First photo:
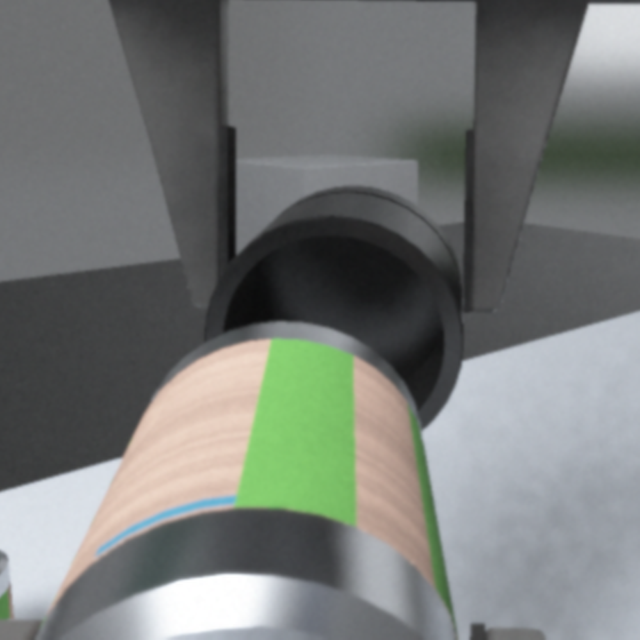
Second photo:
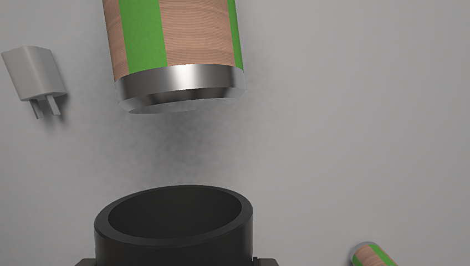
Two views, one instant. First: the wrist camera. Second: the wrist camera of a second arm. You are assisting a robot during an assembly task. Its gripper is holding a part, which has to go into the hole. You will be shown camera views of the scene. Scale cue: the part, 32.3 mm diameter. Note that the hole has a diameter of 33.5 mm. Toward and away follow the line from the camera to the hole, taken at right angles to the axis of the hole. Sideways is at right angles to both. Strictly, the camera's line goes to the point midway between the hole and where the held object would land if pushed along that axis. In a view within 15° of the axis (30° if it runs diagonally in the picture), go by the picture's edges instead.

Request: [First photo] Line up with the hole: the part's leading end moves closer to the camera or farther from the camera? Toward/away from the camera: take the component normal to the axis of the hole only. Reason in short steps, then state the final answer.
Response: The first photo: leading end at (285, 441), hole at (333, 343)
The second photo: leading end at (186, 106), hole at (178, 206)
Let g be the gap along the axis, d the offset away from the first photo's camera, and s the offset to the right in the first photo
s ≈ -0.9 mm
In the first photo it looks 12.8 mm out along the axis: 0.37 g + 0.93 d + 0.01 s = 12.8
In the second photo it looks 25.2 mm out along the axis: 0.93 g + 0.3 d + 0.21 s = 25.2
Solving: g = 26.2 mm, d = 3.3 mm
=> closer
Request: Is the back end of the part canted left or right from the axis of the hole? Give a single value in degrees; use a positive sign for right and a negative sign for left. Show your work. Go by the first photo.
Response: Leading end at (285, 441)
30 mm back along its center line: (260, 627)
If it were straight, that would be at (212, 611)
The difference has a component of 50.3 px right
At about 11.98 px/mm, that's 50.3 / 11.98 = 4.2 mm
Its back end leans asin(4.2 / 30) = 8° that way, so its leading end points left
=> 8
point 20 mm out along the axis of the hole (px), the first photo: (311, 399)
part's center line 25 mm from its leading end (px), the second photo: (172, 10)
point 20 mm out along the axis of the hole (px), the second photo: (176, 131)
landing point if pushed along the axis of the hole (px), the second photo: (188, 202)
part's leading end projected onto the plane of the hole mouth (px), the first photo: (320, 360)
